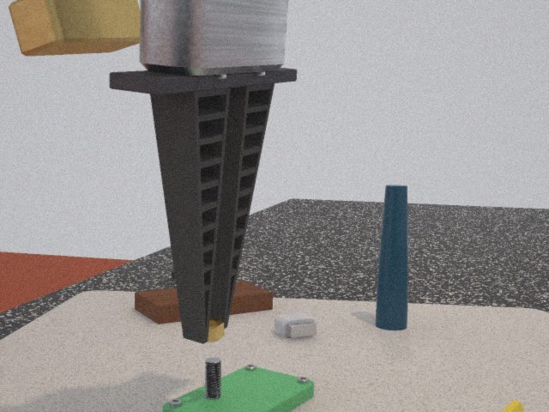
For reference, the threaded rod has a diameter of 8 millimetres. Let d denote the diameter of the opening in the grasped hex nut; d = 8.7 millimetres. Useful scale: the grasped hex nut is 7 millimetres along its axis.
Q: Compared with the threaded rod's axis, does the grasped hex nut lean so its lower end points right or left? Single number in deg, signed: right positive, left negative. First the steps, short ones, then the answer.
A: Lower end at (209, 337)
10 mm back along its center line: (207, 317)
If it were straight, that would be at (209, 316)
The difference has a component of 2.1 px left
At about 2.13 px/mm, that's 2.1 / 2.13 = 1.0 mm
Its upper end leans asin(1.0 / 10) = 6° that way, so its lower end points right
Final answer: 6
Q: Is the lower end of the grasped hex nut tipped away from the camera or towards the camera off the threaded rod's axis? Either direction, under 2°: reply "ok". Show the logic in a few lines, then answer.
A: If it were straight, the grasped hex nut would be seen about 73° from end-on
It's seen about 69° from end-on
Its upper end leans 73 - 69 = 4° towards the camera, so its lower end points away from the camera
Final answer: Away
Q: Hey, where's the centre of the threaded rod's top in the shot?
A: (213, 359)
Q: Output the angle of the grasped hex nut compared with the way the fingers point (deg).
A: 9
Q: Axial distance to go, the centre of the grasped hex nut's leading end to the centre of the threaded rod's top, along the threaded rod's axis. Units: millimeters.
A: 11.7 mm
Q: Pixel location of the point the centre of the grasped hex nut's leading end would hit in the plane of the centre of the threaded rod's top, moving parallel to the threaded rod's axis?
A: (208, 361)
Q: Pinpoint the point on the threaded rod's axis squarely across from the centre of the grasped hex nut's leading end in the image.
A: (213, 335)
